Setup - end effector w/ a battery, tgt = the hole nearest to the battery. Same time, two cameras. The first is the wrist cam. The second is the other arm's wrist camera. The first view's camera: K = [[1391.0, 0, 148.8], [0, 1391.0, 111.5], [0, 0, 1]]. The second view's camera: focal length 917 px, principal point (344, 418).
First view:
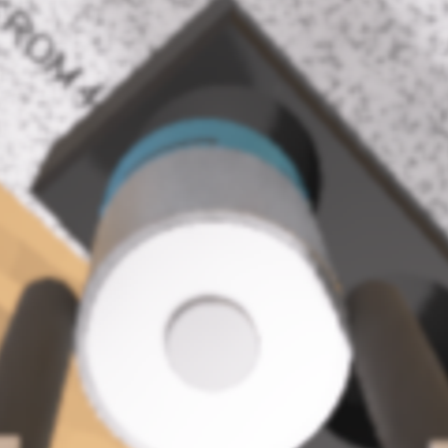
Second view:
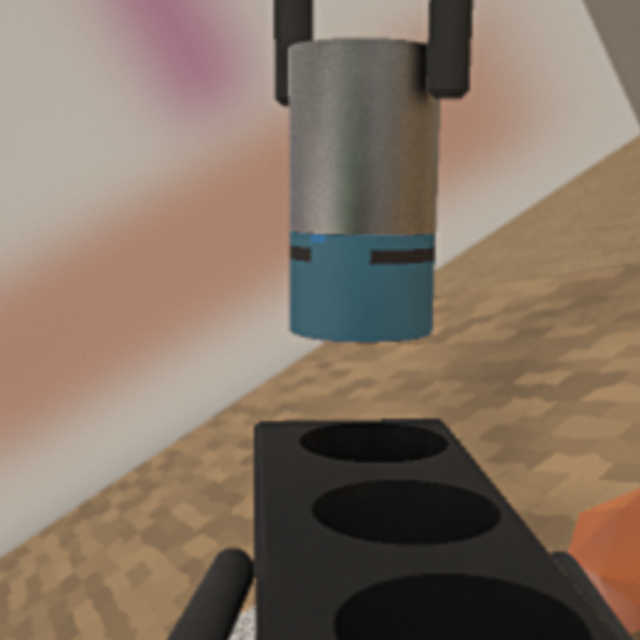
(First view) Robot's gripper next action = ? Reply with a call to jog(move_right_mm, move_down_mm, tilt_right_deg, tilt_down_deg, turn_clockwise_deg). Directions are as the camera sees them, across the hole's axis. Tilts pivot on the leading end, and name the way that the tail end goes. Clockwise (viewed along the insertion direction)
jog(3.9, -0.5, 0, 0, 0)
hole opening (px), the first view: (224, 181)
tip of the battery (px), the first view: (205, 219)
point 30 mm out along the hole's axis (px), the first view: (230, 222)
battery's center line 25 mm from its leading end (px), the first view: (207, 261)
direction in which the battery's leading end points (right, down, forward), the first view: [0.03, -0.17, 0.99]
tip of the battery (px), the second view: (360, 331)
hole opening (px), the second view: (373, 441)
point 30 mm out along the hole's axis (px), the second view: (376, 313)
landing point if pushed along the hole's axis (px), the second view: (358, 438)
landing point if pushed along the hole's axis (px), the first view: (203, 184)
